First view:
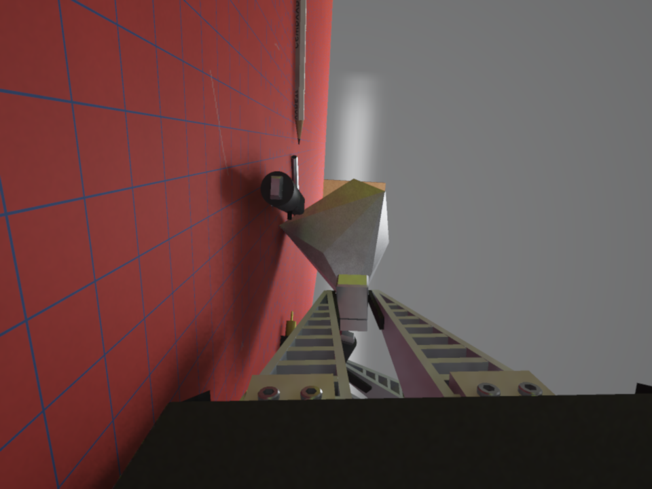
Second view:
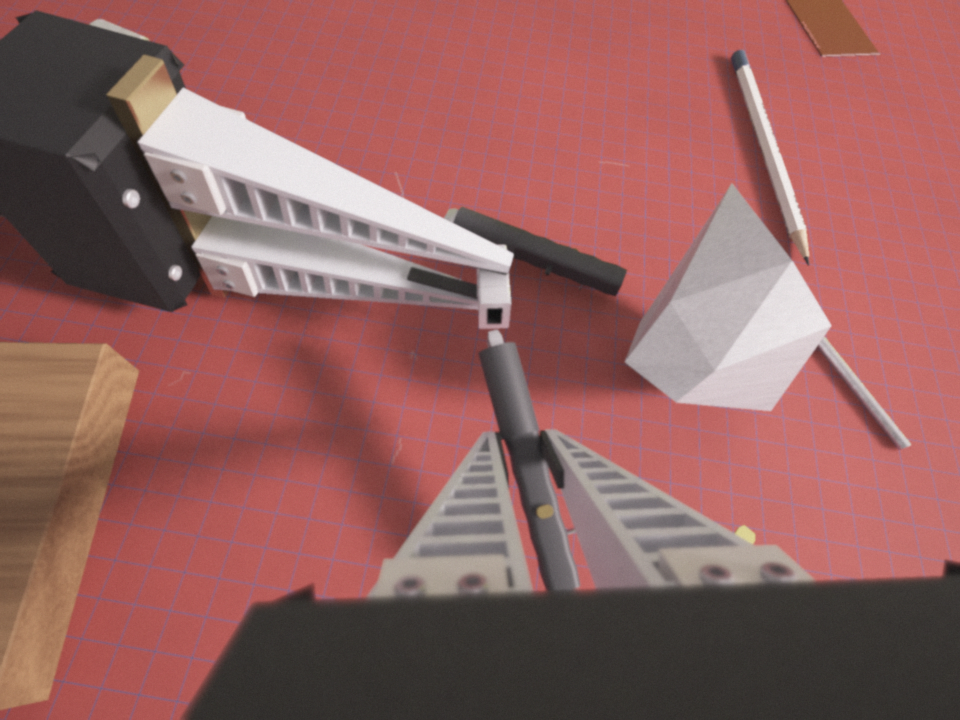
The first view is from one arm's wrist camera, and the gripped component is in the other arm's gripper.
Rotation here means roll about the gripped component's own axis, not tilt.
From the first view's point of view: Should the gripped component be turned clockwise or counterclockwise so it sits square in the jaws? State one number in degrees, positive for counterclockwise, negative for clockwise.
-2
